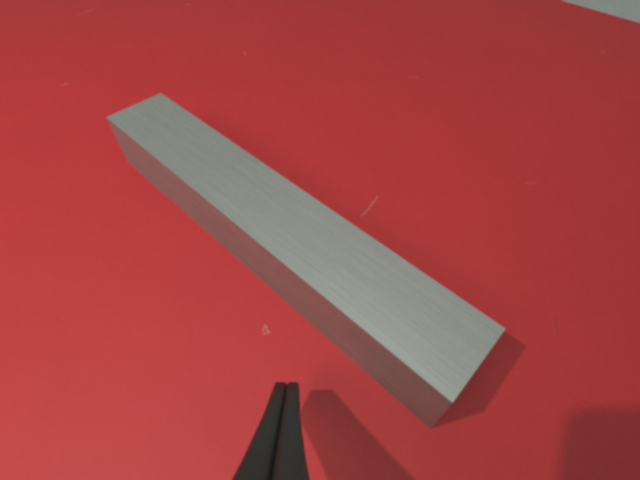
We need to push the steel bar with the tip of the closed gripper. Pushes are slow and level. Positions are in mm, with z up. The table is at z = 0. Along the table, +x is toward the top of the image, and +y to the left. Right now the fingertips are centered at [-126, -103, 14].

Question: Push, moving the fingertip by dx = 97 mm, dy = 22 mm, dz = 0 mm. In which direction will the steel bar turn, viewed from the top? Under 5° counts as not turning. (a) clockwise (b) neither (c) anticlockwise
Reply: b

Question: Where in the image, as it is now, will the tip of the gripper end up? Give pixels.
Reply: [250, 184]

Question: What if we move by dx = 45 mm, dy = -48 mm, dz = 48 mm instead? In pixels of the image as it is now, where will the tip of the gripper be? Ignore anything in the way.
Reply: [449, 186]

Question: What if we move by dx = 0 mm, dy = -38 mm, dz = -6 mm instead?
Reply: [403, 402]
